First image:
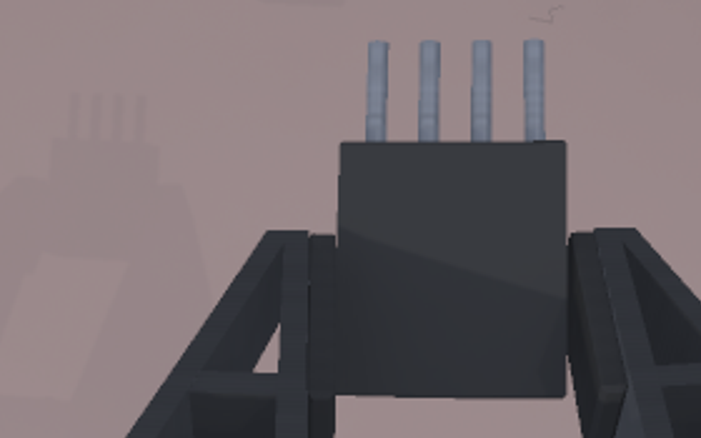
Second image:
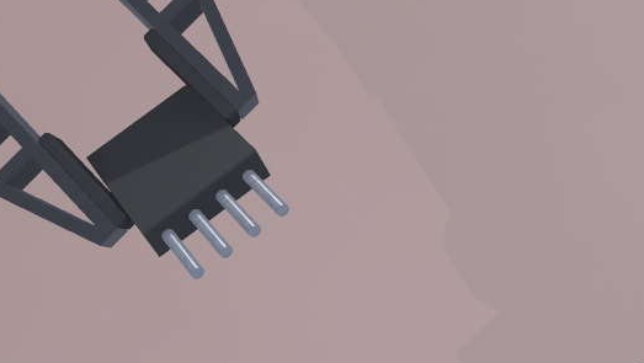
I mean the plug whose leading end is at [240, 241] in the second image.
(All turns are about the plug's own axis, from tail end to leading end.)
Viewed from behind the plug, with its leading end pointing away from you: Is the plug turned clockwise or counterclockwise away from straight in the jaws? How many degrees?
9° counterclockwise
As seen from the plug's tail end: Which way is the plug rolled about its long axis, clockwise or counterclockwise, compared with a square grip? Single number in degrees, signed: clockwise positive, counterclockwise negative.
-9
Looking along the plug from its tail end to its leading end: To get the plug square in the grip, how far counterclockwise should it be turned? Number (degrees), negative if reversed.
-9
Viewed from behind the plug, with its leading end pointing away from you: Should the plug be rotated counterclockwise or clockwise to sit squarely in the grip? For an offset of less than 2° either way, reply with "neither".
Clockwise
